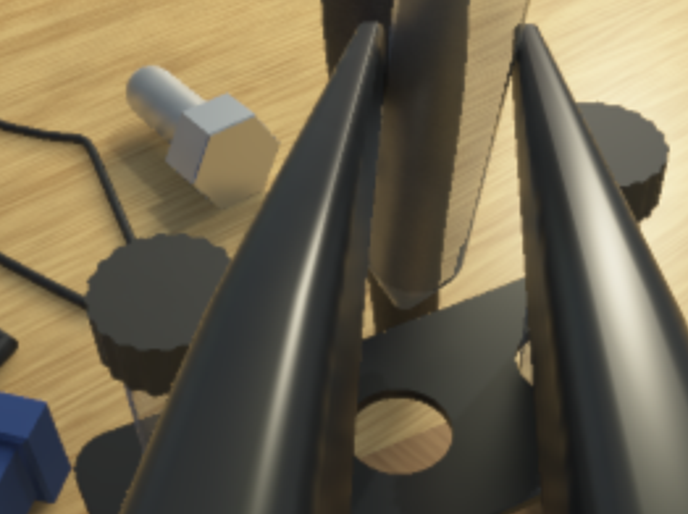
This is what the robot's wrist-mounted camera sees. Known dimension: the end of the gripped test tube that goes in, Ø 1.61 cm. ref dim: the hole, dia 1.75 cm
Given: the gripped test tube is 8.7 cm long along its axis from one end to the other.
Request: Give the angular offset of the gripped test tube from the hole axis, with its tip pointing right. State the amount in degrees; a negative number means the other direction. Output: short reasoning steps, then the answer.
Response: Tip at (404, 299)
50 mm back along its center line: (443, 93)
If it were straight, that would be at (409, 46)
The difference has a component of 34.4 px right
At about 7.46 px/mm, that's 34.4 / 7.46 = 4.6 mm
Its tail end leans asin(4.6 / 50) = 5° that way, so its tip points left
Answer: -5
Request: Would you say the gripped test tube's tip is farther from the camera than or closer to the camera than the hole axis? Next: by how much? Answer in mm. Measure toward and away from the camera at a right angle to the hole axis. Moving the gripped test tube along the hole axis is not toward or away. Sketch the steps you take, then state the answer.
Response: Tip at (404, 299), hole at (399, 430)
Gap along the axis ≈ 12.7 mm
Pushed straight in, it lands at (404, 349)
Its miss has a component of 80.9 px farther from the camera
Scale that way ≈ 4.58 px/mm
Offset = 80.9 / 4.58 = 17.7 mm
Answer: 17.7 mm farther
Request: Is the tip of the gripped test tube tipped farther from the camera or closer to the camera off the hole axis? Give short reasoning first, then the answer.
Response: If it were straight, the gripped test tube would be seen about 43° from end-on
It's seen about 33° from end-on
Its tail end leans 43 - 33 = 10° closer to the camera, so its tip points farther from the camera
Answer: Farther
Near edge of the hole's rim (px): (399, 473)
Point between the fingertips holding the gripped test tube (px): (448, 51)
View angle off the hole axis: 36°
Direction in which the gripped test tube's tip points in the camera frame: [-0.20, 0.69, 0.70]
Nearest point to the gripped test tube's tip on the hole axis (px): (399, 381)
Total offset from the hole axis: 17.7 mm
